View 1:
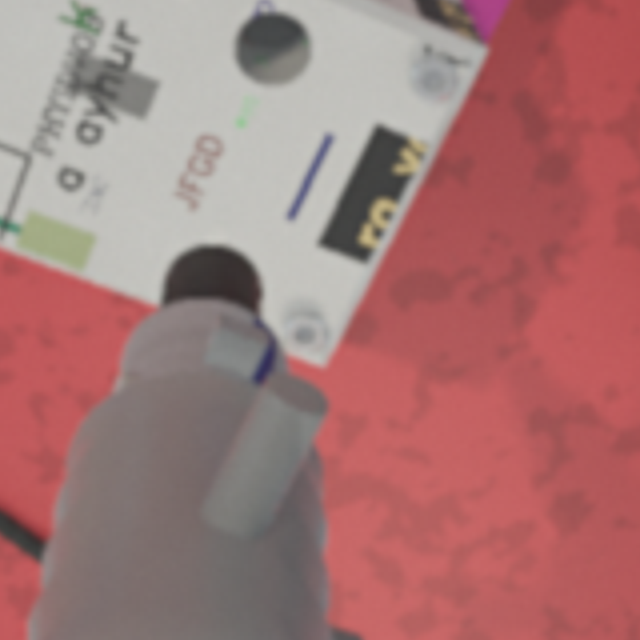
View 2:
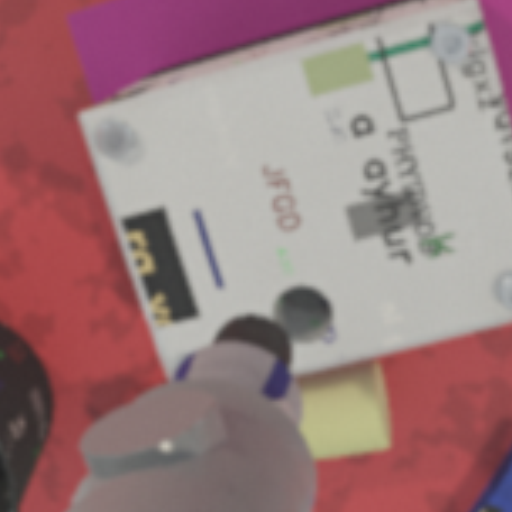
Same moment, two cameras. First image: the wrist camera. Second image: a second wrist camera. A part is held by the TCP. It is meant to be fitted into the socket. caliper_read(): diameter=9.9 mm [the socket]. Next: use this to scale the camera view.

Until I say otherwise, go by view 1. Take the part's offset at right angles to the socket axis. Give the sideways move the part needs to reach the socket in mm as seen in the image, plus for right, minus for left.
+6 mm
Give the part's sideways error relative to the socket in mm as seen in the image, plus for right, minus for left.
-6 mm
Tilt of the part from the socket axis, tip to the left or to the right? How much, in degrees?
right, 1°
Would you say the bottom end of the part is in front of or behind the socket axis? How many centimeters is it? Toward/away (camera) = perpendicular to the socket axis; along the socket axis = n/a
behind, 1.0 cm
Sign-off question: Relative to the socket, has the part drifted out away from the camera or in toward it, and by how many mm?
Out away from the camera, 10 mm
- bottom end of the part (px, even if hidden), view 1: (213, 286)
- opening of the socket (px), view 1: (272, 49)
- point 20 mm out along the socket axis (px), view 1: (273, 103)
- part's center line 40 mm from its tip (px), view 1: (188, 552)
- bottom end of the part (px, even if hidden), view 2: (253, 351)
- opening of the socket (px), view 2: (302, 314)
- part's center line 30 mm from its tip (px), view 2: (212, 467)
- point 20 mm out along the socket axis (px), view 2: (289, 360)
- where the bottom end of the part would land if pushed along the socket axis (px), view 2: (293, 247)
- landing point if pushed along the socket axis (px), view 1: (226, 120)
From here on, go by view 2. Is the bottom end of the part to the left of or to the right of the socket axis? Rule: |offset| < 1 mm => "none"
left
